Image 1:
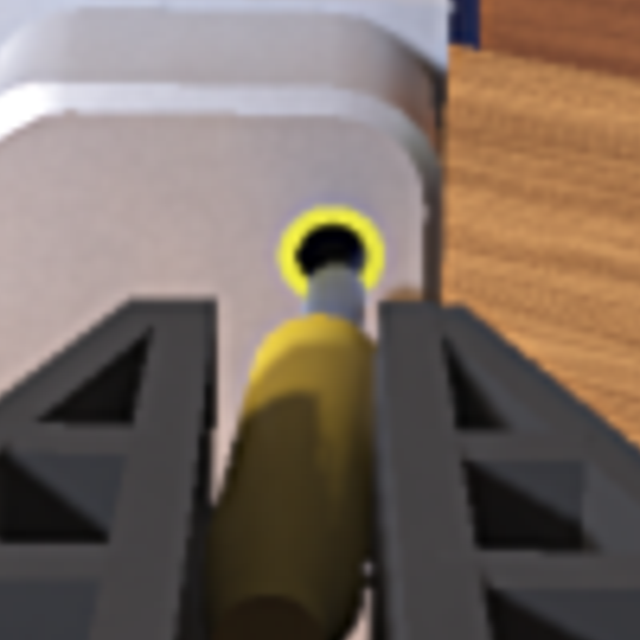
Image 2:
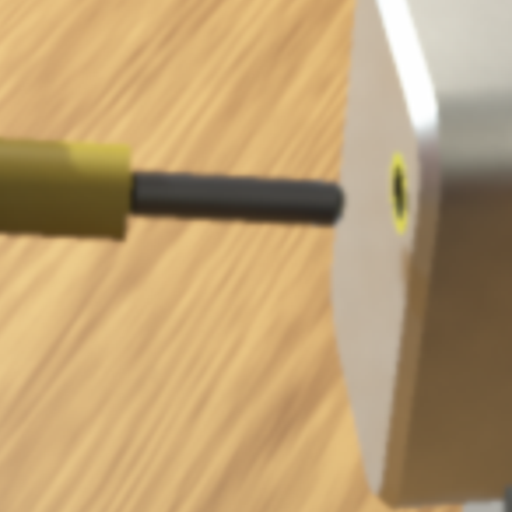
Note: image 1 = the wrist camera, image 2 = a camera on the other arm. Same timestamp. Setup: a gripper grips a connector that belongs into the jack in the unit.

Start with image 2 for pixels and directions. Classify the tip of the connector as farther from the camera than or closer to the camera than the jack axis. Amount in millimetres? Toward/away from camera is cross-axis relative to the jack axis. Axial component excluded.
Farther, 0.2 mm
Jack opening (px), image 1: (331, 256)
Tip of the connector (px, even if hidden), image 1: (336, 293)
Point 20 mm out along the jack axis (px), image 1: (333, 377)
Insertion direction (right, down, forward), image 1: [-0.01, -0.27, 0.96]
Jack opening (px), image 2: (399, 193)
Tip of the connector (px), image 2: (341, 204)
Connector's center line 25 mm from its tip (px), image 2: (41, 188)
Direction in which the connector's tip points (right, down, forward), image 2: [0.99, 0.05, 0.13]
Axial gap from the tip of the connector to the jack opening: 4.9 mm
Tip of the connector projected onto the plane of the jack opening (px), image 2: (399, 201)
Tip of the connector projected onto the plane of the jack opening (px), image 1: (336, 265)
